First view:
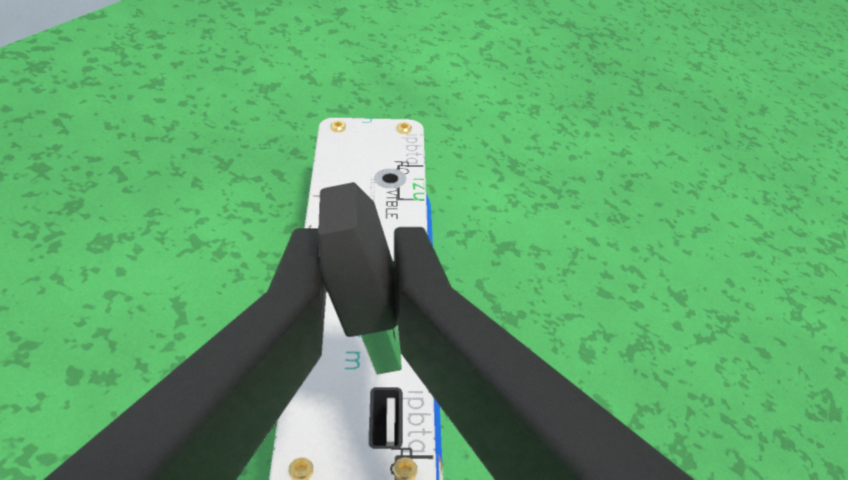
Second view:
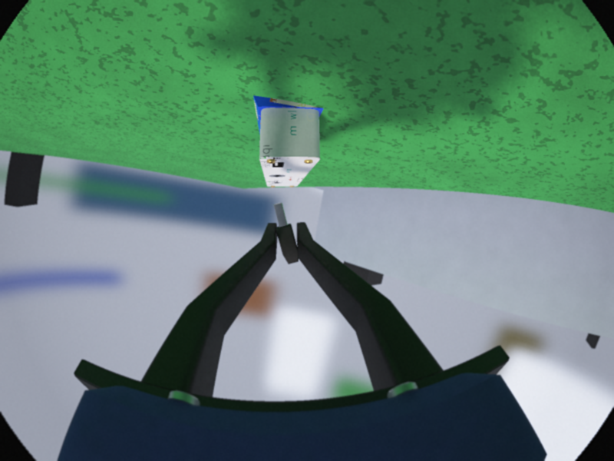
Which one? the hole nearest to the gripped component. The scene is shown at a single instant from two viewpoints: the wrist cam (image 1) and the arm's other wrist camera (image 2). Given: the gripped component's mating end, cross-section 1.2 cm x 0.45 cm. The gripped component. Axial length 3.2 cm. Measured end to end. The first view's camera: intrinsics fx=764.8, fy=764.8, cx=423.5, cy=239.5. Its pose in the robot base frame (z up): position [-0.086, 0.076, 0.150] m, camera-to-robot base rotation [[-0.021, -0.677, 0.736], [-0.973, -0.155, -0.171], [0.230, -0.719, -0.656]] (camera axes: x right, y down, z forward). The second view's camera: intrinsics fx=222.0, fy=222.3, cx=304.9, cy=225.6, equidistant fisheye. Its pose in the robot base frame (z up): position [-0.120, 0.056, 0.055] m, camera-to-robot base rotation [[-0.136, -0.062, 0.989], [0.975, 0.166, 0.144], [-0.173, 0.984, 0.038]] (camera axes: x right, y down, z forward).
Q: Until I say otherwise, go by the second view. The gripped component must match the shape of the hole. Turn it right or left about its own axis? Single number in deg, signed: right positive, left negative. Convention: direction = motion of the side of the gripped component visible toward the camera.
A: 3
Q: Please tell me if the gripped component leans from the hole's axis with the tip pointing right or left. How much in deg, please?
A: Left, 14 degrees
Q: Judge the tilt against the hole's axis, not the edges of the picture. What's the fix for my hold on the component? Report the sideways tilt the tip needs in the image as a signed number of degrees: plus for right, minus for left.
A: 14°
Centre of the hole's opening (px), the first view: (386, 416)
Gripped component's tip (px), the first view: (387, 345)
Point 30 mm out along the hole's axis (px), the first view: (388, 310)
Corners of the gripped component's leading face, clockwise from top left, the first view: (374, 321), (398, 316), (402, 371), (375, 376)
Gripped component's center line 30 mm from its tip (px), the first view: (341, 216)
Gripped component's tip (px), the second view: (278, 203)
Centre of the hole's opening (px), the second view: (278, 164)
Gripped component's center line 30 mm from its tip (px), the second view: (292, 257)
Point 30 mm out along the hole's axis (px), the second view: (278, 220)
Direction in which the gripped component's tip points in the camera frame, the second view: [-0.25, -0.97, -0.08]
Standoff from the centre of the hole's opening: 21 mm
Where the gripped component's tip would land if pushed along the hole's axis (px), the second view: (277, 164)
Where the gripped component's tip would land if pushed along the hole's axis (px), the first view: (386, 416)
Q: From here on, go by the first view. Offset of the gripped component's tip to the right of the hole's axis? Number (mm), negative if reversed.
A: 0
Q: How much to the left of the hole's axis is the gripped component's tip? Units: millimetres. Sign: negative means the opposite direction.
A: 0
